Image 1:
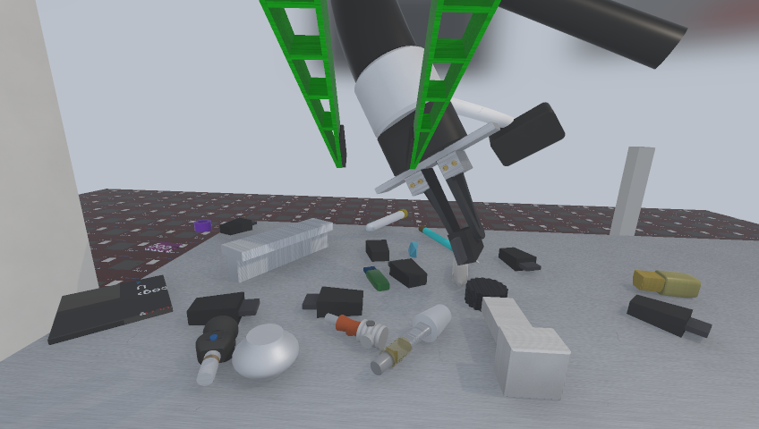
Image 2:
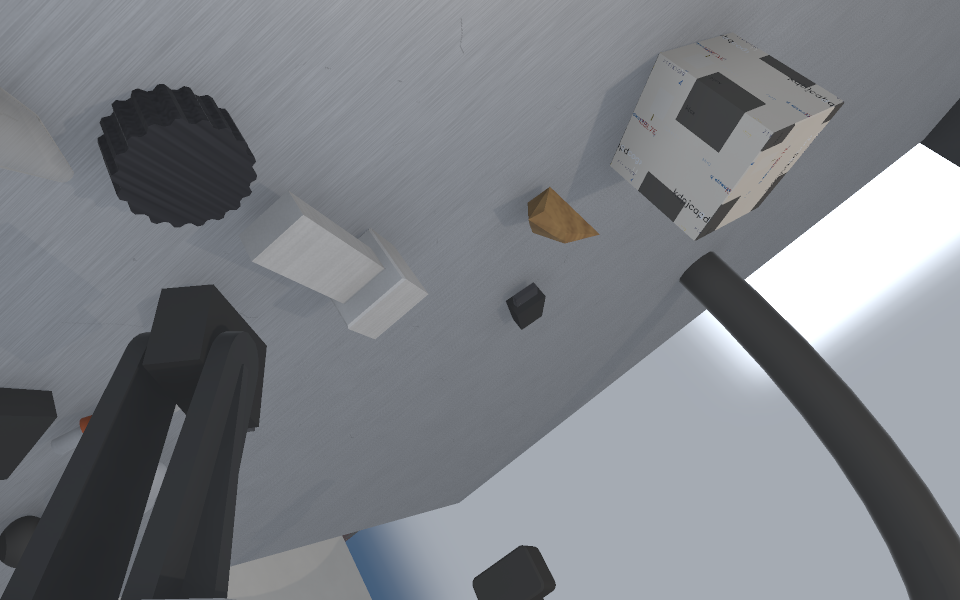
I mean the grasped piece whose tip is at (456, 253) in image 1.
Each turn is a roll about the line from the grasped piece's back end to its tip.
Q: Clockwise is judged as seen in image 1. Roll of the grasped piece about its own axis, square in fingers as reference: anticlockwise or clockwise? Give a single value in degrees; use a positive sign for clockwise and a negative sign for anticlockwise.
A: 7

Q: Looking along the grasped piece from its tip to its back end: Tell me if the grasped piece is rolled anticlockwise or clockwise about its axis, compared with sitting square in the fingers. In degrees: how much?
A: clockwise, 7 degrees

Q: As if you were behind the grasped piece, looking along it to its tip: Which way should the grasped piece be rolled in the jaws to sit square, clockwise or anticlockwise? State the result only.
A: clockwise

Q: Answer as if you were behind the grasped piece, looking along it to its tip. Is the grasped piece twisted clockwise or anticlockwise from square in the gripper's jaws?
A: anticlockwise
